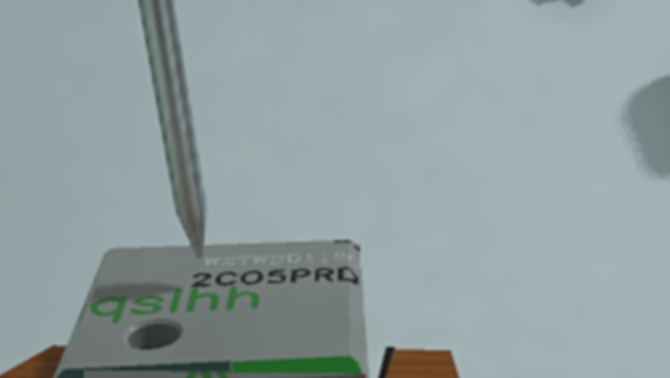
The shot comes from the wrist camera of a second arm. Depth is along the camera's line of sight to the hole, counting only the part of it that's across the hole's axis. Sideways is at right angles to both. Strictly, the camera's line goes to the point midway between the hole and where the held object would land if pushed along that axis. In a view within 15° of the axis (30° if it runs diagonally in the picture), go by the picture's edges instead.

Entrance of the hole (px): (153, 333)
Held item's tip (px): (199, 258)
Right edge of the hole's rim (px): (179, 329)
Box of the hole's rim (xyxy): [126, 320, 179, 347]
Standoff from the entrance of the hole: 2.6 mm
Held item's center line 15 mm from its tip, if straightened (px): (170, 106)
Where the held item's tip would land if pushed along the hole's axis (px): (204, 282)

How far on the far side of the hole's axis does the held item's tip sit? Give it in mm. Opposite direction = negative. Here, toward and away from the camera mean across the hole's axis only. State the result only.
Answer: 8.3

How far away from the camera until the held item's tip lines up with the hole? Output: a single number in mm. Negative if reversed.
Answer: -8.3

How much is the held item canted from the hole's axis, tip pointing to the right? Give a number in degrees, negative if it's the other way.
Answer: -2

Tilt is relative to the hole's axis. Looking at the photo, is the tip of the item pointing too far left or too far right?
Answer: It's pointing too far left.

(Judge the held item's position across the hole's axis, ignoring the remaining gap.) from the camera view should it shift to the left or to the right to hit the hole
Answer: to the left

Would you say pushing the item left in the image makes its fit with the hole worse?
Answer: No

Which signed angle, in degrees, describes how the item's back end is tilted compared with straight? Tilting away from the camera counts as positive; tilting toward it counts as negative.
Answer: +19°

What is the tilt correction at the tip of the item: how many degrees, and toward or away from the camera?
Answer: 19° away from the camera
